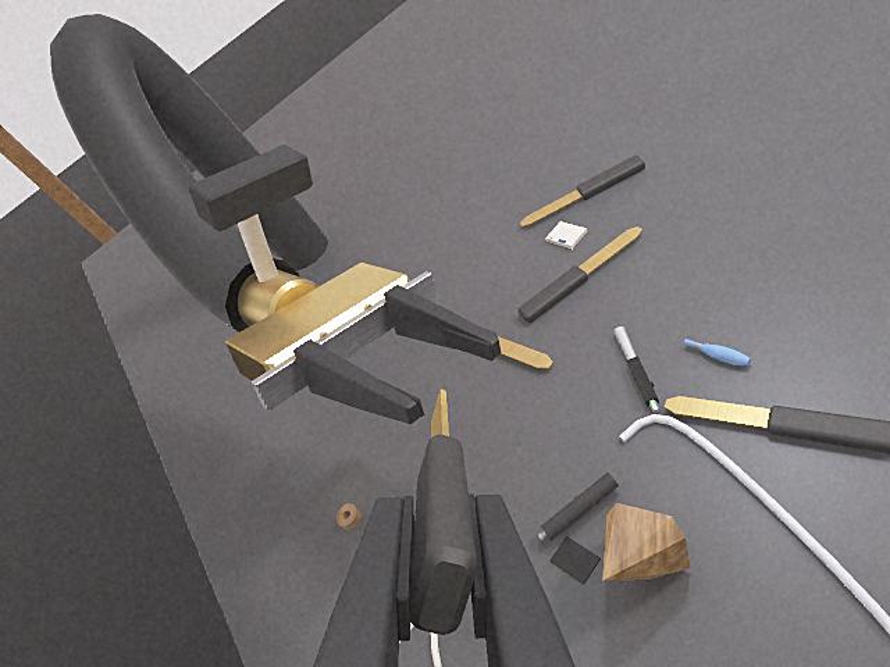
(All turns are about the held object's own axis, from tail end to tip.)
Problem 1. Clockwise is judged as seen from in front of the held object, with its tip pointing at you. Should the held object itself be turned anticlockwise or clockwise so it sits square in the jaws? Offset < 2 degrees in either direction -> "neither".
Clockwise
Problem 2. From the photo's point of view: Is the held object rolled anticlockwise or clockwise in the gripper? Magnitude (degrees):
Clockwise, 17 degrees
